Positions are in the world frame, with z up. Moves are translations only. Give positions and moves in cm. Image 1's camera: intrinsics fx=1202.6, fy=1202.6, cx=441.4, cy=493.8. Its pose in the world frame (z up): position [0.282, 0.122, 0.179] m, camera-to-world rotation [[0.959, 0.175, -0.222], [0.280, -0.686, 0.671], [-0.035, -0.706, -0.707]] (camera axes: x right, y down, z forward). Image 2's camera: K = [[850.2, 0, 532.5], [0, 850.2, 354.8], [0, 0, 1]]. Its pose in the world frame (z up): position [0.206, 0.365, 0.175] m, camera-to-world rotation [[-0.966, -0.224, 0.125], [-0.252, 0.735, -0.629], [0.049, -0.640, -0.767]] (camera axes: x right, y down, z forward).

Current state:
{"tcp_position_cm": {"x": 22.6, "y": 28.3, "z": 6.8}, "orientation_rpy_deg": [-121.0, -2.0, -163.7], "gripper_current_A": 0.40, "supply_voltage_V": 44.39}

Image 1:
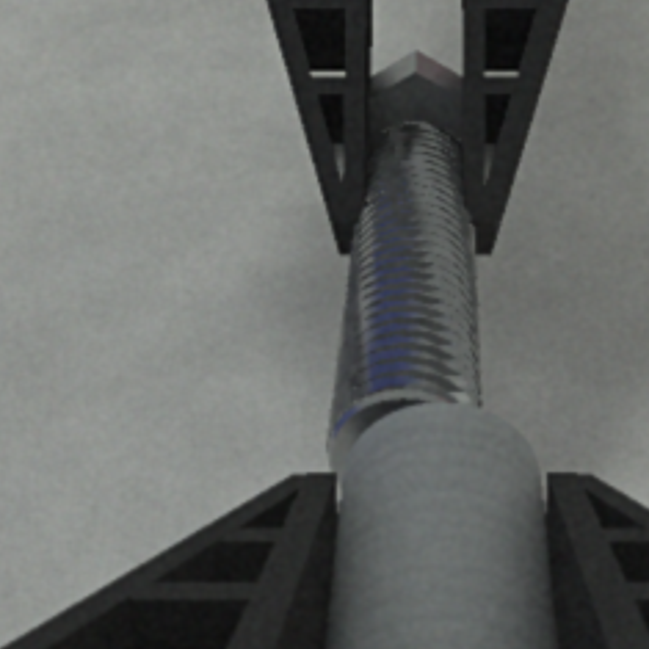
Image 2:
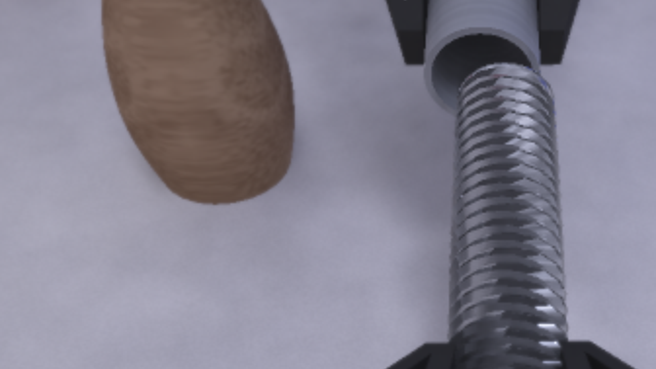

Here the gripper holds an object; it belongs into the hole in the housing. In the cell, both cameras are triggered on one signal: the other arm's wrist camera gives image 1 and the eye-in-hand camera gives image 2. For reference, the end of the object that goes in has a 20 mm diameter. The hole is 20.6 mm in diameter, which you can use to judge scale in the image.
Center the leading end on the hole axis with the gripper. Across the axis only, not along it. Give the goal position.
{"x": 23.0, "y": 28.4, "z": 6.9}
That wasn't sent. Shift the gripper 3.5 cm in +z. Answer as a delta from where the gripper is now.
{"x": 0.0, "y": 0.0, "z": 3.5}
